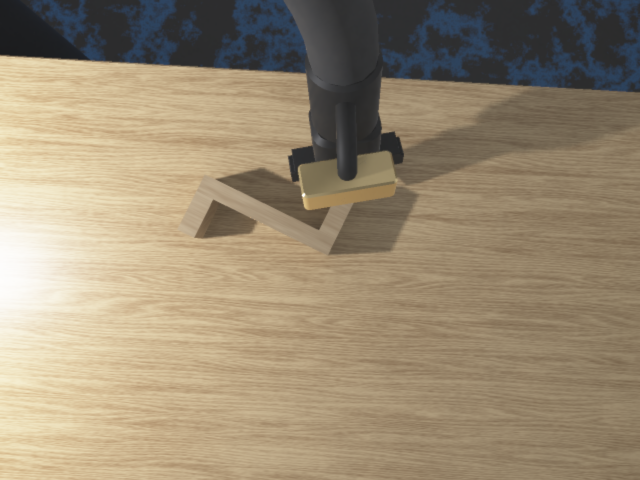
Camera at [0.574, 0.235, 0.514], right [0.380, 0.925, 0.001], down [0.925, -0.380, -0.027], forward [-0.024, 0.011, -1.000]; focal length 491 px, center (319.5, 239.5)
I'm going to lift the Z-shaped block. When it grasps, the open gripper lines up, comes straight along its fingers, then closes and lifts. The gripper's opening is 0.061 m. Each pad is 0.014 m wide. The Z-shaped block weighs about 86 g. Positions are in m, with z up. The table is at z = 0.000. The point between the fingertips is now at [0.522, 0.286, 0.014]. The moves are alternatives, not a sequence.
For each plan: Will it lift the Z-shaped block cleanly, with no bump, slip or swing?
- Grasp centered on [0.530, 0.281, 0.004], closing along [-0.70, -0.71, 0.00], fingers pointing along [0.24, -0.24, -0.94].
Yes.
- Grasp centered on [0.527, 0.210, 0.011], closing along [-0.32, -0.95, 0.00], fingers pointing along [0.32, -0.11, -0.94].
No.
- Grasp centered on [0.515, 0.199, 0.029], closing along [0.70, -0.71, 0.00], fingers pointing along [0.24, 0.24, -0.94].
Yes.
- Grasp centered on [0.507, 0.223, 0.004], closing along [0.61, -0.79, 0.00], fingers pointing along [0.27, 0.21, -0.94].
No.
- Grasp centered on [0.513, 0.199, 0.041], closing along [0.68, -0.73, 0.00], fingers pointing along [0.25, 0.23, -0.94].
No.
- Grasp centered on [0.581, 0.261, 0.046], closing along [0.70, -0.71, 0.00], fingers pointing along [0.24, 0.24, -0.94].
No.
